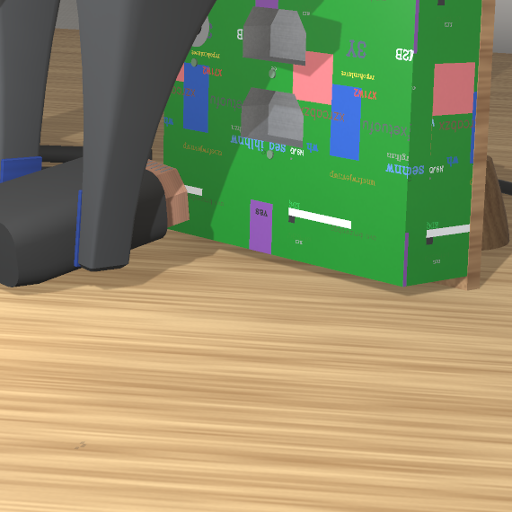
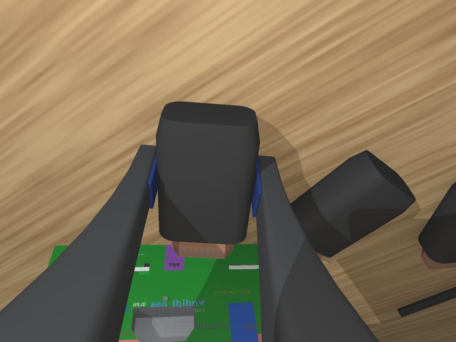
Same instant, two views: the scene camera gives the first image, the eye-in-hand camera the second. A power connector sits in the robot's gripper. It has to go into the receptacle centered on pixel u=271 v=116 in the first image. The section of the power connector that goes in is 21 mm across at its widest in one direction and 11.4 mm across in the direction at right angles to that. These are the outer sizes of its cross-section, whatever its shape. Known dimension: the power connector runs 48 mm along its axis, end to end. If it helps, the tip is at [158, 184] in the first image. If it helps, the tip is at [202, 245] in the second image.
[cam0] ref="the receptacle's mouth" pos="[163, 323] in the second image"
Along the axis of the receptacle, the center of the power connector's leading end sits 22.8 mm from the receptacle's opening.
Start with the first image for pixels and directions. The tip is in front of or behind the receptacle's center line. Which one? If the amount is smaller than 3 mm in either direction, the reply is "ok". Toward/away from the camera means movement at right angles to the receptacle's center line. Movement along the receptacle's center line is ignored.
behind

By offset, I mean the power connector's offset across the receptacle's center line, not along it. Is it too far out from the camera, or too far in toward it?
Too far out from the camera, 15.0 mm.

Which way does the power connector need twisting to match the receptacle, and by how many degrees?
Counterclockwise, 6°

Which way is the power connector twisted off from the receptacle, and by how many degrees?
Clockwise, 6°

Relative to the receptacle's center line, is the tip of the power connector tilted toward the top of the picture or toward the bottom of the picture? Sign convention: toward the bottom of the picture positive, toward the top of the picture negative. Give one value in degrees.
-11
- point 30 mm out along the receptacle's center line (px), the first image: [168, 123]
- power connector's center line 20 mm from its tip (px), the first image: [87, 209]
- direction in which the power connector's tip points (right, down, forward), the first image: [0.68, -0.32, 0.66]
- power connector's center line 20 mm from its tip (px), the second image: [205, 197]
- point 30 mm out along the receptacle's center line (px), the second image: [161, 278]
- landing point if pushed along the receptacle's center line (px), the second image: [199, 280]
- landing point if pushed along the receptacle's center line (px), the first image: [235, 177]

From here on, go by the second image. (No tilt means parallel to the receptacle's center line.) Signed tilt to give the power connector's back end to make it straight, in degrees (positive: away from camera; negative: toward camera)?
-11°

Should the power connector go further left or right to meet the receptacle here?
left
